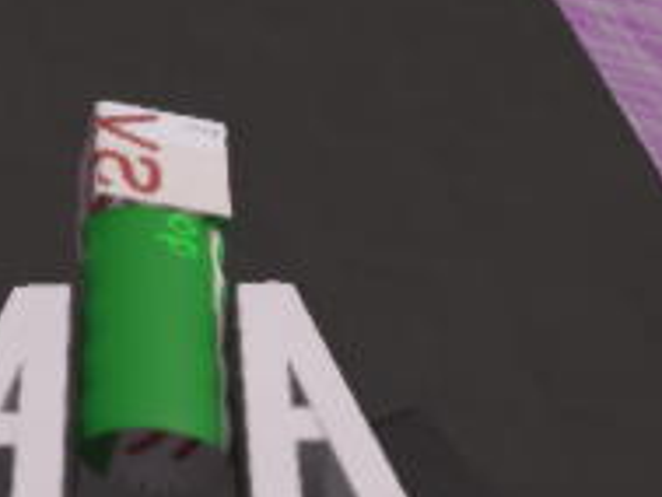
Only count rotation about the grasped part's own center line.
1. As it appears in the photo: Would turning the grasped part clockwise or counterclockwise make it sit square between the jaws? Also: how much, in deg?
counterclockwise, 14°

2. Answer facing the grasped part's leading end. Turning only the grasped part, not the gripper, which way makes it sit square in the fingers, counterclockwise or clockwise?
clockwise

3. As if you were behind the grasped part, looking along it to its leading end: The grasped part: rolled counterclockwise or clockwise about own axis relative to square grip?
clockwise

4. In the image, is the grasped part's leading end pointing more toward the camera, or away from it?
away

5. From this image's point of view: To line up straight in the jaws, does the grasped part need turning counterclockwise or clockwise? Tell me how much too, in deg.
counterclockwise, 14°
